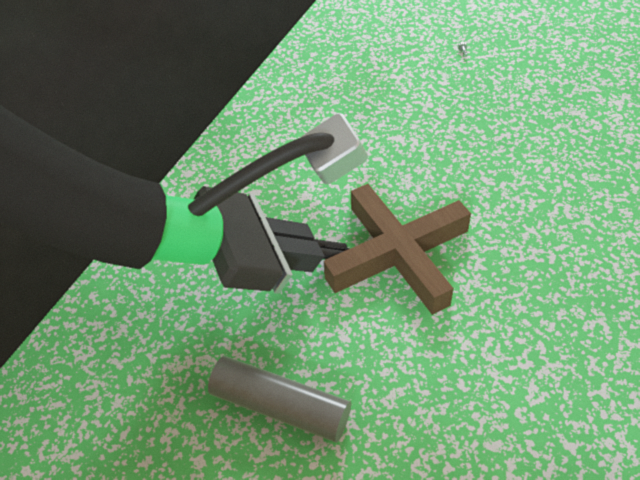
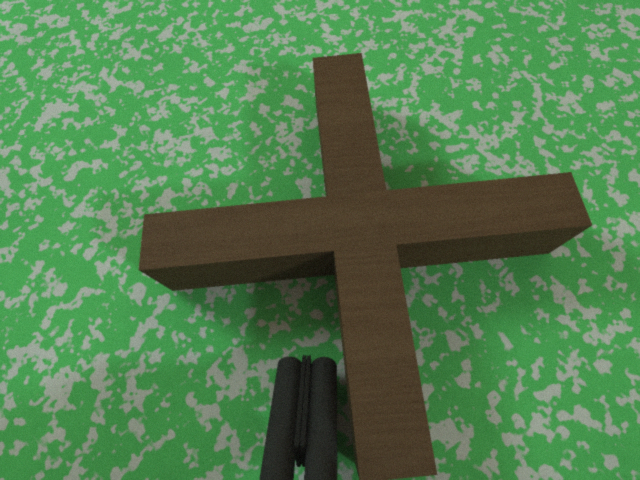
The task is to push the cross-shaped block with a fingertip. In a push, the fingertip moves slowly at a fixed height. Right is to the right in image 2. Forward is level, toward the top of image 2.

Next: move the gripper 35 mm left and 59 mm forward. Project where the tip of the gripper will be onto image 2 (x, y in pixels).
[224, 214]

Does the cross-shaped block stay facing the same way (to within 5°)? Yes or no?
No
